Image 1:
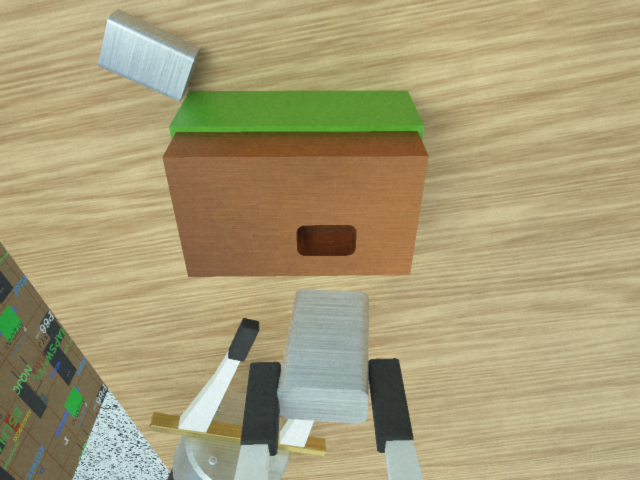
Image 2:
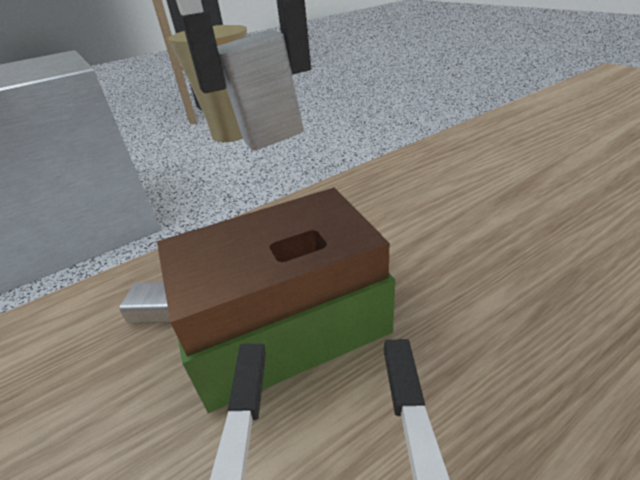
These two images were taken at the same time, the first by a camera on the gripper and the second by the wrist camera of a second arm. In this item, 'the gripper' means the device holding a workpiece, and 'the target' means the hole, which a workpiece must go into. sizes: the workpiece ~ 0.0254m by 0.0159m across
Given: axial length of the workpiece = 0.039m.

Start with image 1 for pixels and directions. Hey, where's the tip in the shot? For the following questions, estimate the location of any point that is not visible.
(331,307)

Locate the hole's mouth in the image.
(326,240)

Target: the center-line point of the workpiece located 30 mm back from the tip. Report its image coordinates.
(325,379)

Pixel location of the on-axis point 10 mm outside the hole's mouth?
(327,254)

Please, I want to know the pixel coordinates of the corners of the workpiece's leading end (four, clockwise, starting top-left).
(294,288), (369,291), (367,324), (297,321)

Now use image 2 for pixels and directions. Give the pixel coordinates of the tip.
(273,135)

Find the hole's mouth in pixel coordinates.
(298,245)

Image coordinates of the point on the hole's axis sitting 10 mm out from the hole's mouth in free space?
(295,229)

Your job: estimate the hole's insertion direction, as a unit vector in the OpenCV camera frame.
[0.09, 0.79, 0.61]

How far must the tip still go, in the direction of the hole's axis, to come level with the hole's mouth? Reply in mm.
54.2 mm

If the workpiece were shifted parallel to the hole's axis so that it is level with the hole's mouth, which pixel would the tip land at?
(290,232)

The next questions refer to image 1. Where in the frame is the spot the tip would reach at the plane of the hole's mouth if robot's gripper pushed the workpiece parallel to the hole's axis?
(327,218)

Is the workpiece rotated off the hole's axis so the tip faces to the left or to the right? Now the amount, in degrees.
Right, 6 degrees

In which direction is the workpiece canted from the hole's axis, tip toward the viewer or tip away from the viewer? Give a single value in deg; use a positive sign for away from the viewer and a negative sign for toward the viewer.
0

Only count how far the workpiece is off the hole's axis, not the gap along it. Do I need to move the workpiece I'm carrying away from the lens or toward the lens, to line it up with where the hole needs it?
I need to move it away from the lens.

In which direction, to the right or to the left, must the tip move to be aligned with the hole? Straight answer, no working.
Left

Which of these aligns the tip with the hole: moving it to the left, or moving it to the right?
Left
